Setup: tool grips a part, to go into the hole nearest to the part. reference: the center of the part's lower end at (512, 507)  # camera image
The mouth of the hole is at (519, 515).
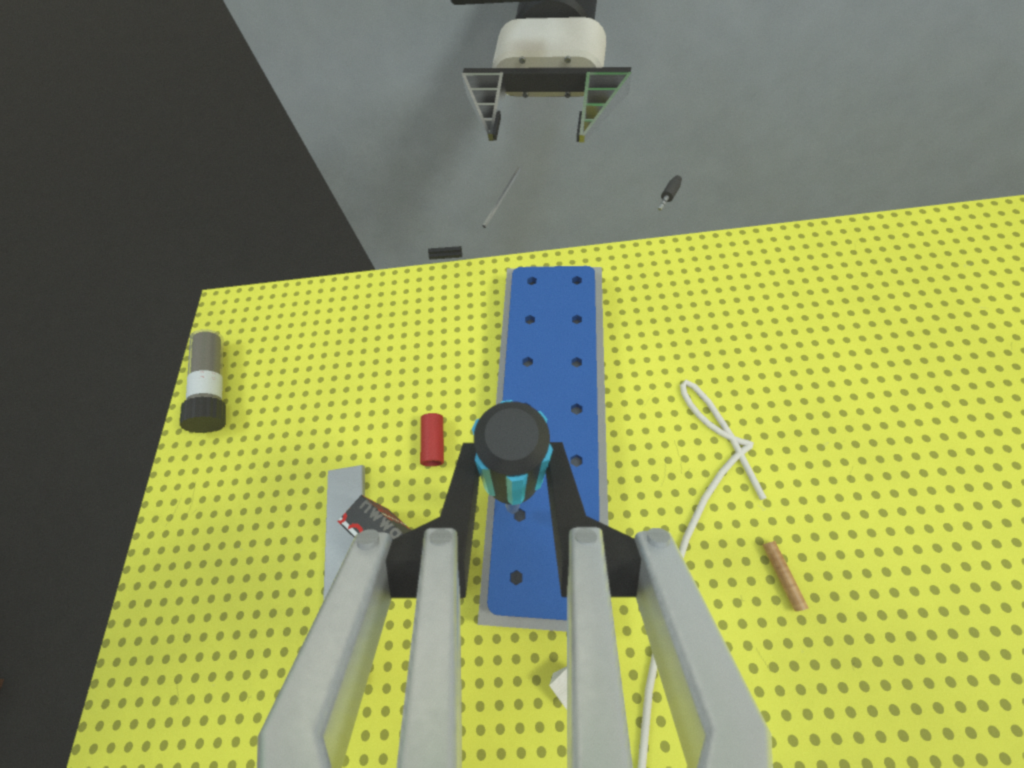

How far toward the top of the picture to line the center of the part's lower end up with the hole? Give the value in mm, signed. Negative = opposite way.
-1.4
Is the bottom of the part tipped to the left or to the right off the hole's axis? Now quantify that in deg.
Left, 6°
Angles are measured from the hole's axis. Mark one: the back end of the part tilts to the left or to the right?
right
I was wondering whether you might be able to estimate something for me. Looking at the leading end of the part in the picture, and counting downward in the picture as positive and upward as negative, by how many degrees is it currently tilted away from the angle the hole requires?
-3°
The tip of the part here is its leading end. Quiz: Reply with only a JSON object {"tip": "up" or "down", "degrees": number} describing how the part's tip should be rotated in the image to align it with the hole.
{"tip": "down", "degrees": 3}
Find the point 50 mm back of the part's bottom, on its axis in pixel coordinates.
(512, 490)
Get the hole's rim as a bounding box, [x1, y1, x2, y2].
[513, 508, 525, 521]
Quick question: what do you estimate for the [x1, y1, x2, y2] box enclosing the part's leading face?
[507, 501, 517, 513]
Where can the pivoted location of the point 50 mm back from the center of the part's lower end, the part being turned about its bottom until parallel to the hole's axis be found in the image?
(500, 485)
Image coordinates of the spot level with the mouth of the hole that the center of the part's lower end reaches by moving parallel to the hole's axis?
(515, 512)
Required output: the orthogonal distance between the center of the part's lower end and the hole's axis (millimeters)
2.7 mm
